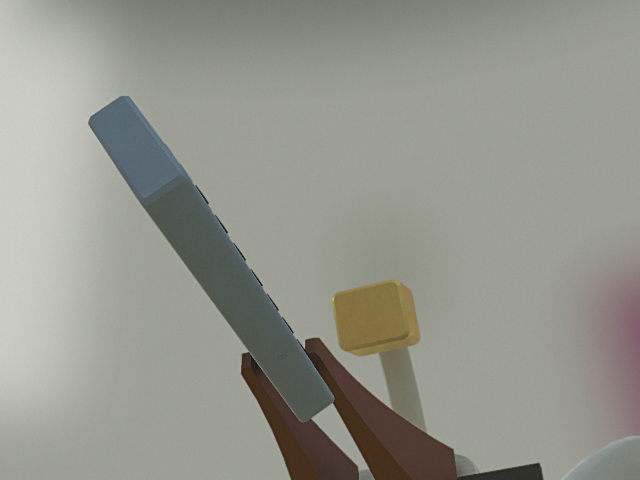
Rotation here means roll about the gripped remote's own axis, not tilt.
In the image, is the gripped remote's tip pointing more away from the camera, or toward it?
toward

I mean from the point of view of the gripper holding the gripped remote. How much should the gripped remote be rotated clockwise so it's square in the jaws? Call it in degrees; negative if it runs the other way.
-28.9

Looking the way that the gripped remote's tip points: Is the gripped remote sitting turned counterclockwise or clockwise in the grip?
clockwise

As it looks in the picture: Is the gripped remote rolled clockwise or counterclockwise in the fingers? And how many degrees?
counterclockwise, 28.9°

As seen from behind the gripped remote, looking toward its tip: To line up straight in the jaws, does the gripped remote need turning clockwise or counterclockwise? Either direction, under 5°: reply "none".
counterclockwise
